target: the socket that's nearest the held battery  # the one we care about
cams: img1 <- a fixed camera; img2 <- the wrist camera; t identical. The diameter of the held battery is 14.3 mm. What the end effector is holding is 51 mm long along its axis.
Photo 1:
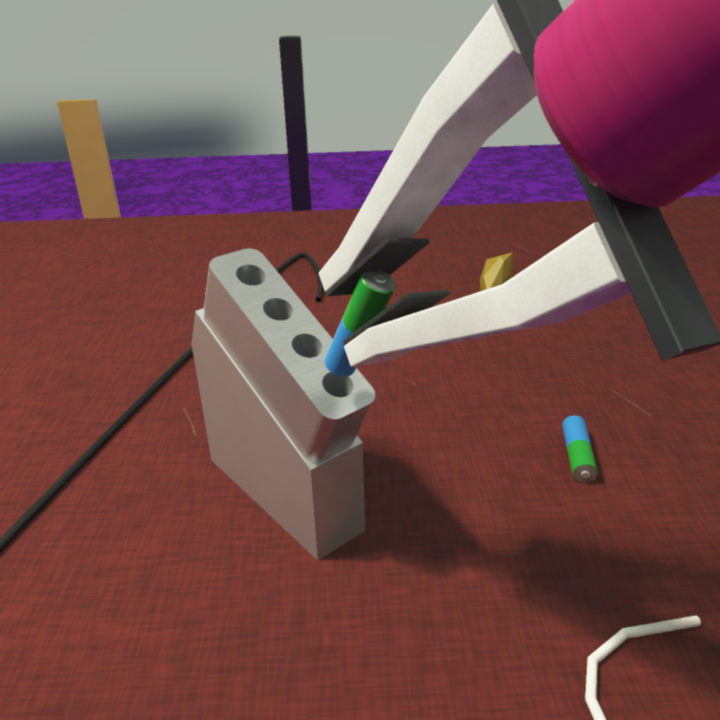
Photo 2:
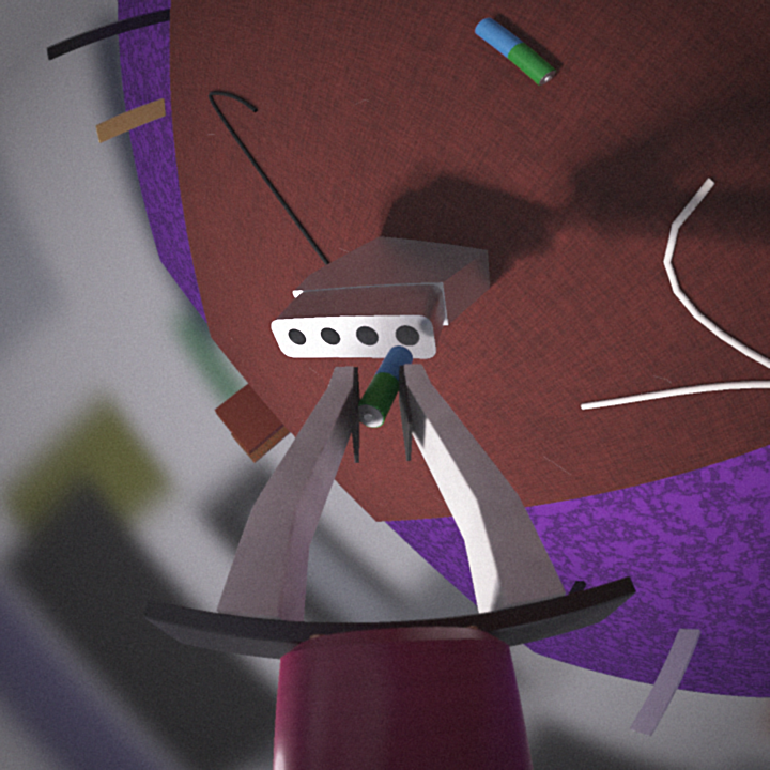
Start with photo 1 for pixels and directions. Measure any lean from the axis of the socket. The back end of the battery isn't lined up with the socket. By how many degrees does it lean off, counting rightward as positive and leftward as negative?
+3°
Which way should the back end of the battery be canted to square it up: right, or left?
It should be canted left.
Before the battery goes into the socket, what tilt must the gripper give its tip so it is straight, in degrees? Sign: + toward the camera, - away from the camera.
-6°
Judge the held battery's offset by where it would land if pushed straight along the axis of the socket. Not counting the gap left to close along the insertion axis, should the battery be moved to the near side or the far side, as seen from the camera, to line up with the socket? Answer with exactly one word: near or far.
far
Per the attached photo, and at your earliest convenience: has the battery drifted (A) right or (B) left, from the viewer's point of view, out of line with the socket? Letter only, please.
B
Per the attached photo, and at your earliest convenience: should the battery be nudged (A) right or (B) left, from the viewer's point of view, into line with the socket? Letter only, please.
A
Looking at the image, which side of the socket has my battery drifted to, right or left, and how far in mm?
Left, 2.4 mm
